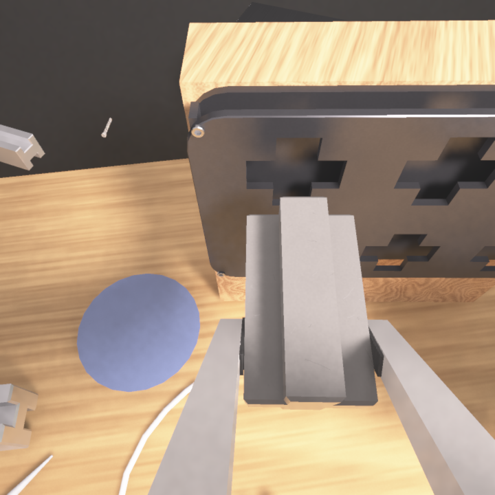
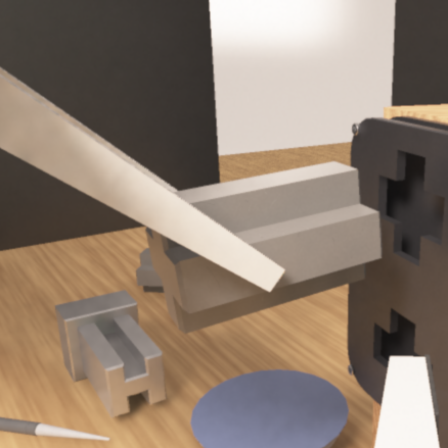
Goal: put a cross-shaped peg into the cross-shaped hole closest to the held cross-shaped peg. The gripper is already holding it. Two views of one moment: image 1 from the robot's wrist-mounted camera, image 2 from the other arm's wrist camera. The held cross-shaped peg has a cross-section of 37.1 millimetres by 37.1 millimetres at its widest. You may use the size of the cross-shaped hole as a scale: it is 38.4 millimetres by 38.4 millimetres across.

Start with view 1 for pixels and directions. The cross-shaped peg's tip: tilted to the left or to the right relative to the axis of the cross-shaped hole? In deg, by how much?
right, 1°
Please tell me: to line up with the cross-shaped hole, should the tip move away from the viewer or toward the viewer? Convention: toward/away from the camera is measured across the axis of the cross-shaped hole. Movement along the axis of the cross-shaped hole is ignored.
toward
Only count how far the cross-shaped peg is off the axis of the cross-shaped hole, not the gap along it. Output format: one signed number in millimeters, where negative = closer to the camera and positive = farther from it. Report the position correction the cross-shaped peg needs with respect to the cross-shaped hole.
-1.2
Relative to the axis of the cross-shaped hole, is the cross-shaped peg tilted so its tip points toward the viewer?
yes
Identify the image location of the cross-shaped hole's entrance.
(294, 175)
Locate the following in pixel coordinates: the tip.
(297, 223)
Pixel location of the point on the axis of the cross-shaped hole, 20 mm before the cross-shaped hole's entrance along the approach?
(297, 216)
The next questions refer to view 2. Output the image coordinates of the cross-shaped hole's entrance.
(408, 207)
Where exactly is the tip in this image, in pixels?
(352, 219)
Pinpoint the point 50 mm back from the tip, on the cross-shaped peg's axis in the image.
(204, 256)
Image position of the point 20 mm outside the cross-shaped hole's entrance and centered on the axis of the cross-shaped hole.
(359, 215)
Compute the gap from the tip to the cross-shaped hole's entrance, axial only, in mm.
22.5 mm
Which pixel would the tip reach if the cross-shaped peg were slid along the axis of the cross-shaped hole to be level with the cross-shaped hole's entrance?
(408, 211)
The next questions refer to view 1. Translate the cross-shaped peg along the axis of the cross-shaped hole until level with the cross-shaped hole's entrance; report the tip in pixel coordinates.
(294, 177)
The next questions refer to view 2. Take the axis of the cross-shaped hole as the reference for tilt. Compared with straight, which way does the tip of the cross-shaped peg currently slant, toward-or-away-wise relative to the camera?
Toward the camera
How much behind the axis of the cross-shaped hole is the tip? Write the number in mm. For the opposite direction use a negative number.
0.3
